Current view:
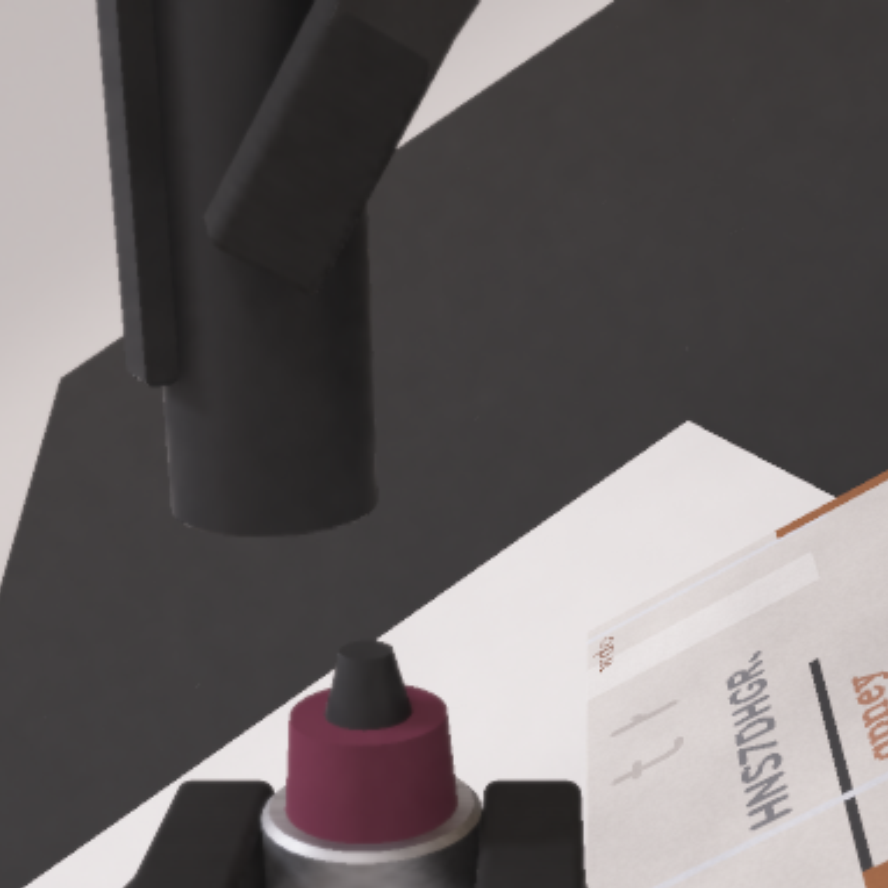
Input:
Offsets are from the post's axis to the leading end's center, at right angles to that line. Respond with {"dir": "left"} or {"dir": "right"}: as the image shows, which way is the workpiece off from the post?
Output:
{"dir": "left"}
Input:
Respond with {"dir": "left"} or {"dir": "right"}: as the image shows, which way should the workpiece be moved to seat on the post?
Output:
{"dir": "right"}
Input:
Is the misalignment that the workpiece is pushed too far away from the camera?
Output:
Yes
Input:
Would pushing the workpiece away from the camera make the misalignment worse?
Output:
Yes
